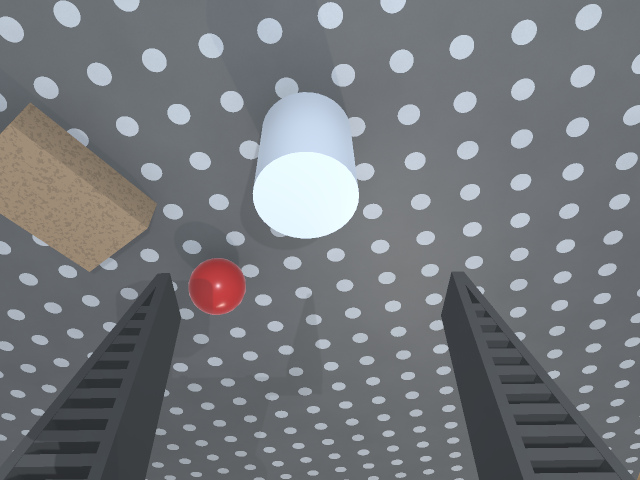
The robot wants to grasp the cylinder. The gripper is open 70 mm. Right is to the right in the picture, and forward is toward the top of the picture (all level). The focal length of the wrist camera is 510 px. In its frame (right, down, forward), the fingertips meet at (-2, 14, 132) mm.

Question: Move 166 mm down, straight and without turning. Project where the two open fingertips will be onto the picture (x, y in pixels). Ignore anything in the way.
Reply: (241, 55) and (379, 56)

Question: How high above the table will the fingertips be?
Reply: 18 mm

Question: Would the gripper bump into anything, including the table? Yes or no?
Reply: No

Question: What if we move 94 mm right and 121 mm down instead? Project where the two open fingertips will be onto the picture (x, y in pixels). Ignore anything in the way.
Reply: (443, 93) and (600, 93)

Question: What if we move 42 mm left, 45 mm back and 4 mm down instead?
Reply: (72, 383) and (291, 381)

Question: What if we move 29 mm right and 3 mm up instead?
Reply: (289, 304) and (563, 302)

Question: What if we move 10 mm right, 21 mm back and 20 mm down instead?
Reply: (233, 295) and (454, 293)
